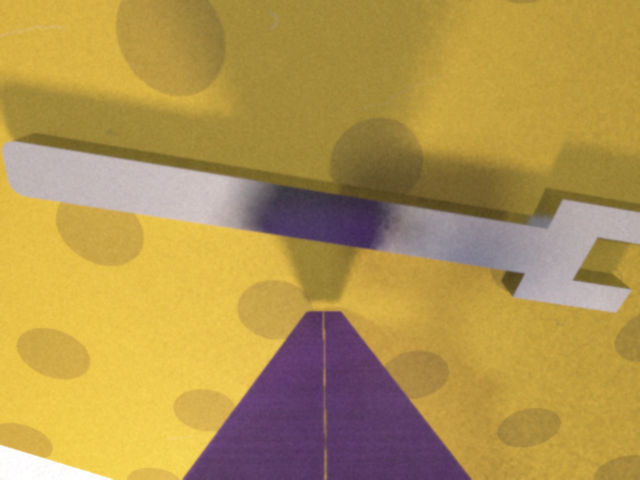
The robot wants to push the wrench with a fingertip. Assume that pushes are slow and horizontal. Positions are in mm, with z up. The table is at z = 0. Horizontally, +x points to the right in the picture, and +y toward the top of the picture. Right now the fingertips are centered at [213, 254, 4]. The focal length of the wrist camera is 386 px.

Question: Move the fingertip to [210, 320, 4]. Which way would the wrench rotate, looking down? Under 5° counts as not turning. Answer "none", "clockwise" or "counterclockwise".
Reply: clockwise

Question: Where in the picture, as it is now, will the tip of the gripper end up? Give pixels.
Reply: [309, 102]

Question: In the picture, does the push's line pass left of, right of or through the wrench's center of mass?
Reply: Left of it

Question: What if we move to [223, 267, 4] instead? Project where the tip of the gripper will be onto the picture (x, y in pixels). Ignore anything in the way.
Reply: [353, 283]

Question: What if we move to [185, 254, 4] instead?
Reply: [235, 318]
